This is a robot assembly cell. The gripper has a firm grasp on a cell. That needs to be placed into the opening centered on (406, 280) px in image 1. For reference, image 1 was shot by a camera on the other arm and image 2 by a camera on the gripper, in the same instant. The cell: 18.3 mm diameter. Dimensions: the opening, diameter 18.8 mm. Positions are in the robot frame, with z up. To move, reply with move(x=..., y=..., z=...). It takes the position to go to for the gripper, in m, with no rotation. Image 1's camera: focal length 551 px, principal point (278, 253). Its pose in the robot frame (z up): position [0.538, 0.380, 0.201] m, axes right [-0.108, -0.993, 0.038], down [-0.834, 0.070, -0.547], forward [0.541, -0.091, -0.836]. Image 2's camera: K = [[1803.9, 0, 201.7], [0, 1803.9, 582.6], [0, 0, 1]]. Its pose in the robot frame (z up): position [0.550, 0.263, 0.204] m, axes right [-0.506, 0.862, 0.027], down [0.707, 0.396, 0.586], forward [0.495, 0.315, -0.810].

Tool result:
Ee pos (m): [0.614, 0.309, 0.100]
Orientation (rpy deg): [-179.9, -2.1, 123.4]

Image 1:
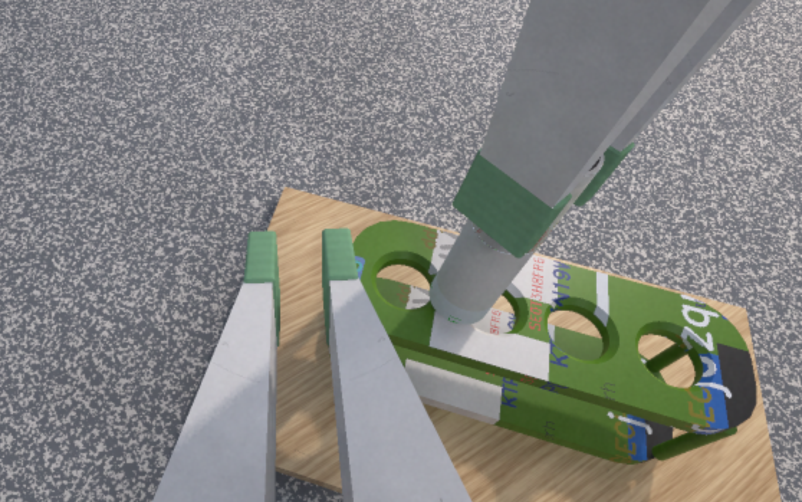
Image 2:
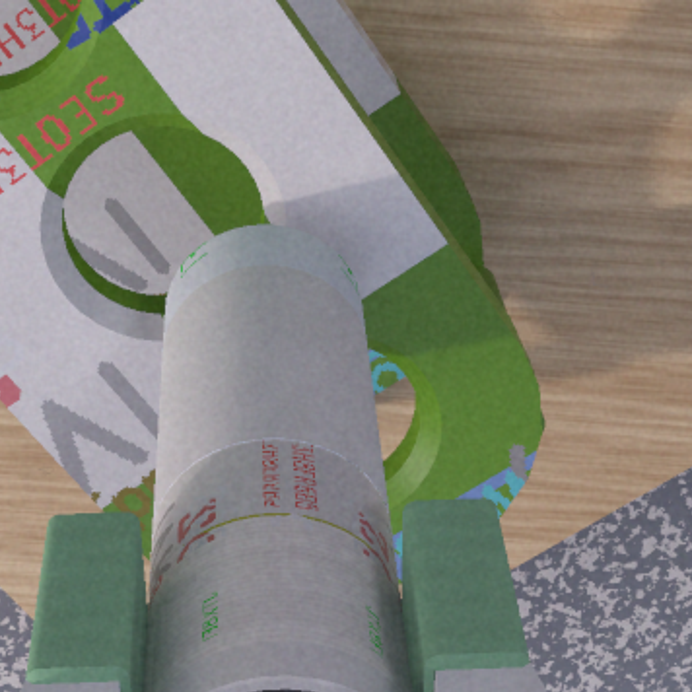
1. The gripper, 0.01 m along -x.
move(x=0.604, y=0.309, z=0.100)
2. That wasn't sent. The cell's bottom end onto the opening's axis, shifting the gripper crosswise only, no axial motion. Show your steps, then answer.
Now at [0.614, 0.309, 0.100]
Move by [0.009, 0.013, 0.000]
x: 0.614 + 0.009 = 0.623
y: 0.309 + 0.013 = 0.322
z: 0.100 + 0.000 = 0.100
Answer: move(x=0.623, y=0.322, z=0.100)
